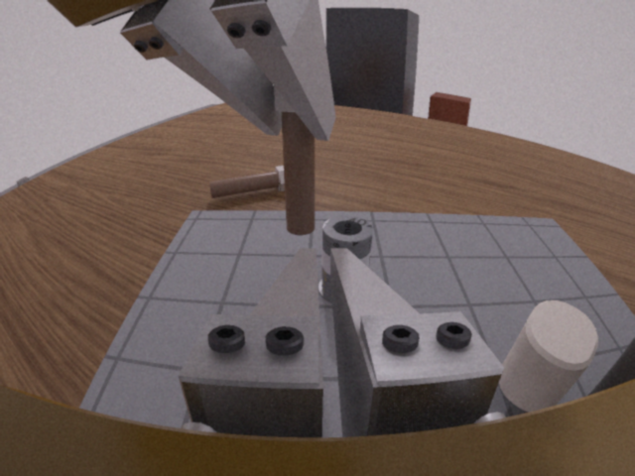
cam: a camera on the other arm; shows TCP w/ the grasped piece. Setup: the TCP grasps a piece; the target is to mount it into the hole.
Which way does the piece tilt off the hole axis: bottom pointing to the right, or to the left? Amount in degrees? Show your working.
Bottom at (300, 227)
50 mm back along its center line: (298, 145)
If it were straight, that would be at (298, 145)
The difference has a component of 0.0 px to the left
At about 1.92 px/mm, that's 0.0 / 1.92 = 0.0 mm
Its rear end leans asin(0.0 / 50) = 0° that way
So: 0°
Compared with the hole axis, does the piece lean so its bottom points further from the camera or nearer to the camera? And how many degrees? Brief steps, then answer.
Bottom at (300, 227)
50 mm back along its center line: (298, 145)
If it were straight, that would be at (298, 145)
The difference has a component of 0.0 px further from the camera
At about 0.59 px/mm, that's 0.0 / 0.59 = 0.0 mm
Its rear end leans asin(0.0 / 50) = 0° that way
So: 0°
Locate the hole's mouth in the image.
(347, 227)
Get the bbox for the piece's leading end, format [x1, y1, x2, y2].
[286, 220, 315, 235]
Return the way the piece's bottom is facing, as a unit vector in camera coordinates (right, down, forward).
[0.01, 0.84, 0.55]
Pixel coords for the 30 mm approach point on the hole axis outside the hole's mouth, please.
(350, 180)
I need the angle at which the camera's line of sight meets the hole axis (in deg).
59
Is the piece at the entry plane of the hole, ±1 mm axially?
yes
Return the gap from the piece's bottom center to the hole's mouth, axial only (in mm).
0.2
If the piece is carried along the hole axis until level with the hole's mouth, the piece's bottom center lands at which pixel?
(300, 227)
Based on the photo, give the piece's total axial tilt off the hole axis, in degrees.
0
